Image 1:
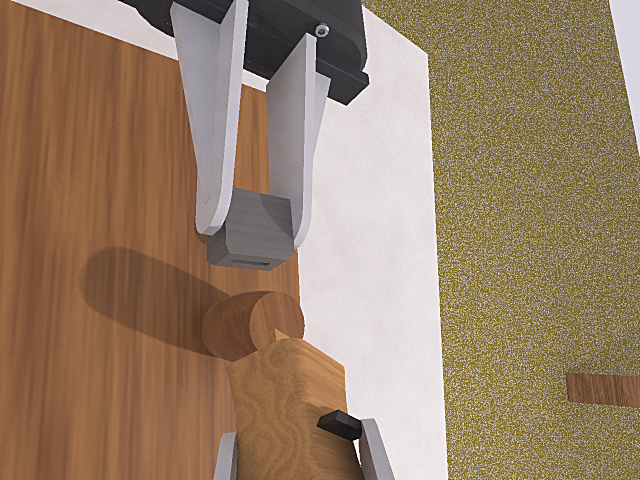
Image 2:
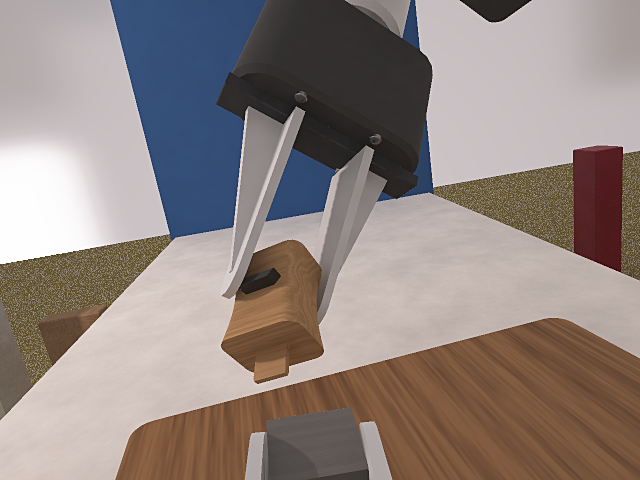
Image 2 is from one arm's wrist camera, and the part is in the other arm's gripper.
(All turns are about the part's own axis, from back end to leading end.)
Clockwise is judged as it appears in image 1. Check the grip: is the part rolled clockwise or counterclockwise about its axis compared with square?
counterclockwise

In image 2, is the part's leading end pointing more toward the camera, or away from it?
toward

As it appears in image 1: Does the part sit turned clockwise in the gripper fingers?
no

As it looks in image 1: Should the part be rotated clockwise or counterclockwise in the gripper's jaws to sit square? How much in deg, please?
32° clockwise

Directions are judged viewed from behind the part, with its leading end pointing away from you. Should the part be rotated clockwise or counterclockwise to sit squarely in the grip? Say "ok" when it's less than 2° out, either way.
clockwise
